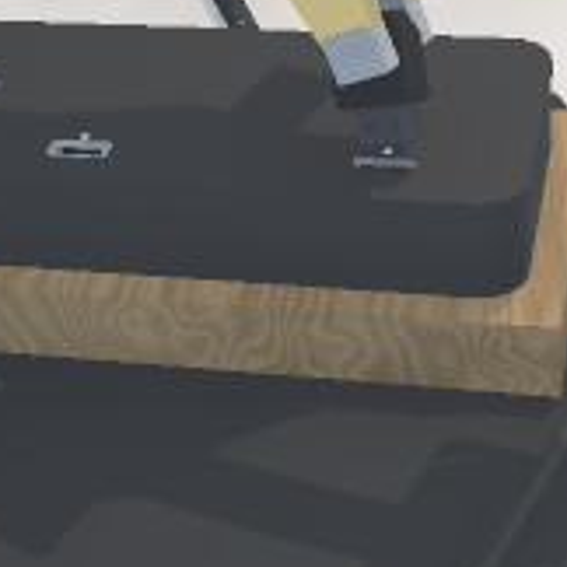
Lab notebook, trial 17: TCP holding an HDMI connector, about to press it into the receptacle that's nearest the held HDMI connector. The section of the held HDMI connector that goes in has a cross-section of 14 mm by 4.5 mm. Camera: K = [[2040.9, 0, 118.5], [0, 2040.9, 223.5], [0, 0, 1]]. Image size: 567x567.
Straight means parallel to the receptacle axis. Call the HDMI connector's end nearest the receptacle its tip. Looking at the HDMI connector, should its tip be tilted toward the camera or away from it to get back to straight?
away
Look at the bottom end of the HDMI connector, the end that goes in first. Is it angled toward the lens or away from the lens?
toward
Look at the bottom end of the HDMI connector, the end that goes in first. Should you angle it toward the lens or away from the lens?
away
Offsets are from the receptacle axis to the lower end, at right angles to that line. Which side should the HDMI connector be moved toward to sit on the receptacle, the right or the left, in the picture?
left
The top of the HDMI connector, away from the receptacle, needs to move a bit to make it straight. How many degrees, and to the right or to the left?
6° to the right
